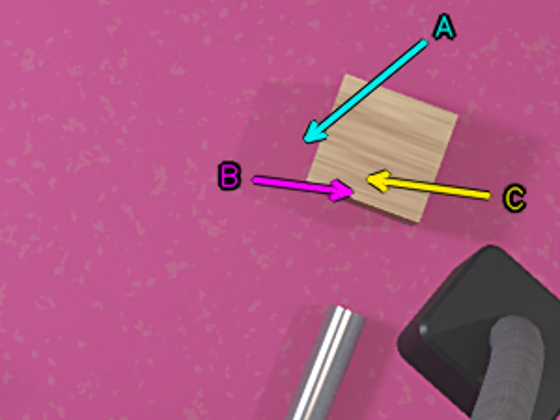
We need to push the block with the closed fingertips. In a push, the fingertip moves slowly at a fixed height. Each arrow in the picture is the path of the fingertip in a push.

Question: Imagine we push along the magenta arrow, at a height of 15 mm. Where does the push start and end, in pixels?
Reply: From (255, 179) to (348, 192)

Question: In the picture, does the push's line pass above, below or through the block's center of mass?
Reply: Below it

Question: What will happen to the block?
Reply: It slides, and turns counterclockwise by about 25° (seen from above).
